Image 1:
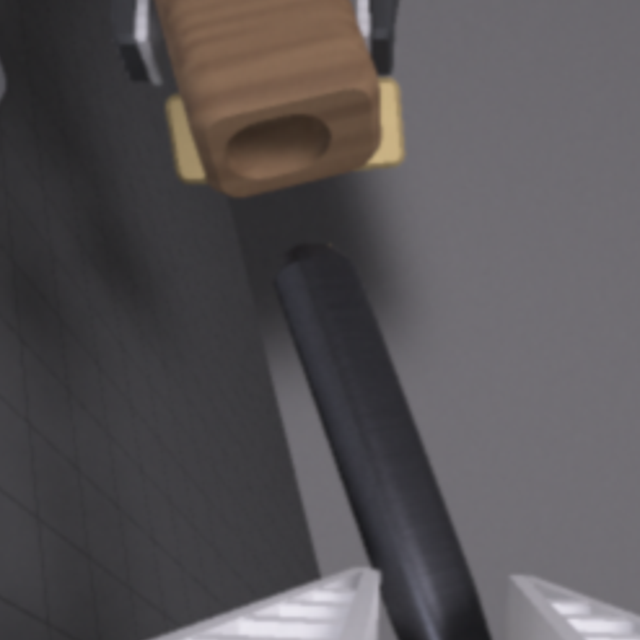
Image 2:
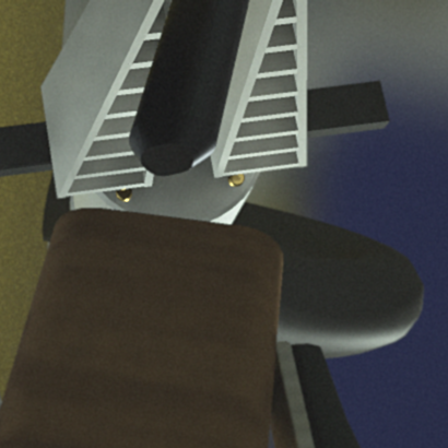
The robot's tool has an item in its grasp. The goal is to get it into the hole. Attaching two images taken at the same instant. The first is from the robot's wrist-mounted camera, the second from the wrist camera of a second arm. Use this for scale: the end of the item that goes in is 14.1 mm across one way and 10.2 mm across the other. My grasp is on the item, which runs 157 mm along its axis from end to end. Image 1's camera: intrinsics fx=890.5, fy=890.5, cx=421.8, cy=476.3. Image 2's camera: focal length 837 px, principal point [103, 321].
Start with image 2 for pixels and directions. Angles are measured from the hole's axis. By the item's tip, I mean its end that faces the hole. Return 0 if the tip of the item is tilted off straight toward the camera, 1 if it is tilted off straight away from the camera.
1

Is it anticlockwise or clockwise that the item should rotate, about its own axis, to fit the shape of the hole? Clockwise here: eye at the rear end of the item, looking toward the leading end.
anticlockwise

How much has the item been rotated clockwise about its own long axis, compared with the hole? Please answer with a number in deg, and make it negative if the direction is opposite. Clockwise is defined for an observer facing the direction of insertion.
29

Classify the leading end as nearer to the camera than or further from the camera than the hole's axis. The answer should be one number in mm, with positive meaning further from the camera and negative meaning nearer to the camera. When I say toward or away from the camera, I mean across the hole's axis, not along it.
-2.9

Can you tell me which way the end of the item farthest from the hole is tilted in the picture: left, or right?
Right

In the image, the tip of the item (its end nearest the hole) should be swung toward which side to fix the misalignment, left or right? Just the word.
right
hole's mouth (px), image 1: [278, 147]
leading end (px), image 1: [308, 254]
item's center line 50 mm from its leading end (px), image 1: [412, 546]
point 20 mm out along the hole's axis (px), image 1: [309, 251]
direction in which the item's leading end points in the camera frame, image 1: [-0.34, -0.91, 0.23]
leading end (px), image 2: [166, 160]
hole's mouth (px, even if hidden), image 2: [148, 265]
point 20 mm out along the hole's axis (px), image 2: [168, 168]
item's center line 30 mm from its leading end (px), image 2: [200, 36]
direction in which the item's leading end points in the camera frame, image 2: [-0.23, 0.81, -0.54]
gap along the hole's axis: 18.6 mm
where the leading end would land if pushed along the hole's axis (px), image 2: [147, 251]
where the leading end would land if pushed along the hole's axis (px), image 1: [279, 159]

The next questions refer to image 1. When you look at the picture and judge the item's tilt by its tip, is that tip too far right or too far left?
The tip is too far left.
